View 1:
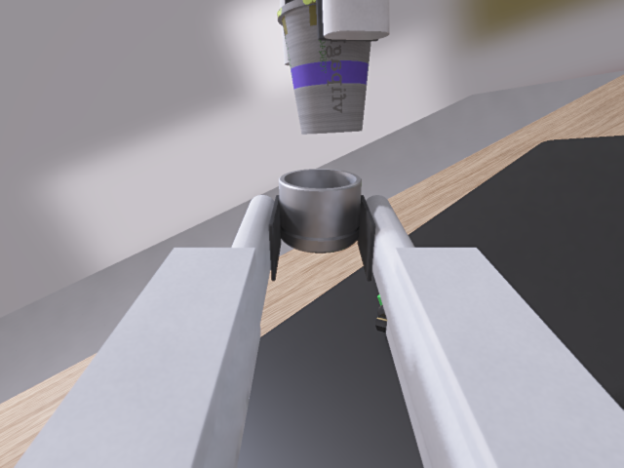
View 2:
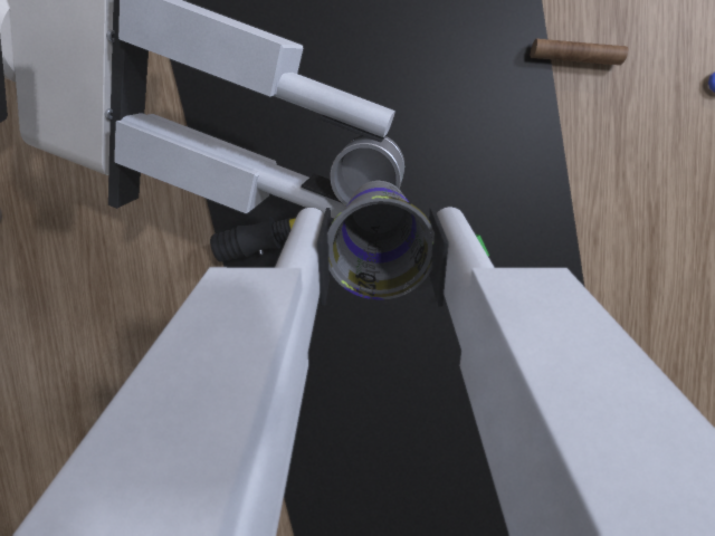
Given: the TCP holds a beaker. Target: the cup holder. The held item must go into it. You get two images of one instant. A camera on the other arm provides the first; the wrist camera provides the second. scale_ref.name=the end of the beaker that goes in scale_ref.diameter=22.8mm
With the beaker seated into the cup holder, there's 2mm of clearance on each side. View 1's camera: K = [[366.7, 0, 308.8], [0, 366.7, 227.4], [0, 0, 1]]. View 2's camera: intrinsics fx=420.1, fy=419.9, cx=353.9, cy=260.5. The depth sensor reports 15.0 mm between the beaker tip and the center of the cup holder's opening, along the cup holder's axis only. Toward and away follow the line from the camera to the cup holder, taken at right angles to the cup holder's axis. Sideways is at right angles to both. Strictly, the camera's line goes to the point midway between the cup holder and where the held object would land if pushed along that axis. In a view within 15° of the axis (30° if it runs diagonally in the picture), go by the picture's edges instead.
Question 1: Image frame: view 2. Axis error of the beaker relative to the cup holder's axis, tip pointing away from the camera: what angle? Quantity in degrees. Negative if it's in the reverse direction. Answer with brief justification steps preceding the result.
Tip at (377, 208)
30 mm back along its center line: (379, 238)
If it were straight, that would be at (366, 238)
The difference has a component of 5.3 px towards the camera
At about 2.71 px/mm, that's 5.3 / 2.71 = 2.0 mm
Its rear end leans asin(2.0 / 30) = 4° that way, so its tip points away from the camera
Answer: 4
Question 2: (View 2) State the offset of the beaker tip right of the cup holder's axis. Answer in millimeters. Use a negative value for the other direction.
9.8
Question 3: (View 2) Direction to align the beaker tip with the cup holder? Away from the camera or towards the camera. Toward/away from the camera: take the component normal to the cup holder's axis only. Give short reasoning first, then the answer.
View 2: tip at (377, 208), cup holder at (364, 179)
View 1: tip at (331, 132), cup holder at (320, 178)
Let g be the gap along the axis, d the offset away from view 2's camera, and s the offset to the right in view 2
s ≈ 9.8 mm
In view 2 it looks 7.4 mm out along the axis: 0.31 g + 0.95 d - 0.08 s = 7.4
In view 1 it looks 17.0 mm out along the axis: 0.97 g - 0.01 d + 0.26 s = 17.0
Solving: g = 14.9 mm, d = 3.7 mm
Answer: towards
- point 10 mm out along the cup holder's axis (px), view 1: (320, 150)
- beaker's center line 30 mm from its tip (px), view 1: (328, 45)
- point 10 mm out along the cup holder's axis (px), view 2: (361, 186)
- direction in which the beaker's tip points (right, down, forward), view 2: [0.03, -0.44, 0.90]
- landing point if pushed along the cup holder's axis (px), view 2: (382, 196)
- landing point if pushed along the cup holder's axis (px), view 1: (330, 171)
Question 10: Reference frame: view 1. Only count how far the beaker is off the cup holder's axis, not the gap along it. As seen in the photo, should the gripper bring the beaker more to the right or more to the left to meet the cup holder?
It should bring it more to the left.
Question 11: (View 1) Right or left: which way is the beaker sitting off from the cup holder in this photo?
right
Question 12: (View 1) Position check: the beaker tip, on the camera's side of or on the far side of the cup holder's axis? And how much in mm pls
far side, 9.6 mm
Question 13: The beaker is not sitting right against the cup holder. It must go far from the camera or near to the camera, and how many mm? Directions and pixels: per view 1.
Near to the camera, by 9.6 mm.
